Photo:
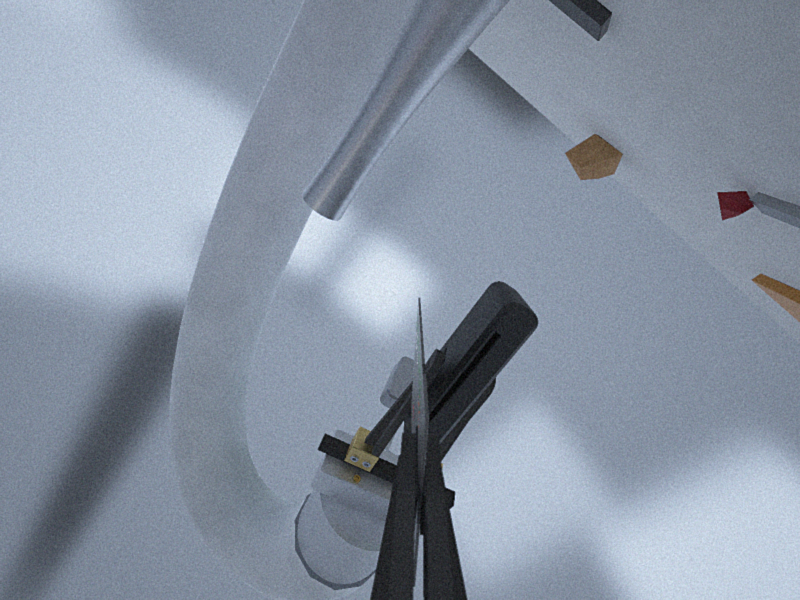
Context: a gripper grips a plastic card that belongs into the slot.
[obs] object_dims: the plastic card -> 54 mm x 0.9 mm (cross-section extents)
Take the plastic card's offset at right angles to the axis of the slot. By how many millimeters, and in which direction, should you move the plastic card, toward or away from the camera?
16 mm away from the camera
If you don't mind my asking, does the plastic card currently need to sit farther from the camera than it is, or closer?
farther
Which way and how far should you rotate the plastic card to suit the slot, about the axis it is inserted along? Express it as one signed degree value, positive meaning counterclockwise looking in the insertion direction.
-31°
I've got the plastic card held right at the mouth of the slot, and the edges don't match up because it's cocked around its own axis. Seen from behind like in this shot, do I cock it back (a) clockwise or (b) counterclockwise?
a
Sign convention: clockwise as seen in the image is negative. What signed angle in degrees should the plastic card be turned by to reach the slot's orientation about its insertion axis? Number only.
-31
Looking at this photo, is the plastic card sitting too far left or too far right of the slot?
It's sitting too far left.
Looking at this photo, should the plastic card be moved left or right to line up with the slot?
It should be moved right.
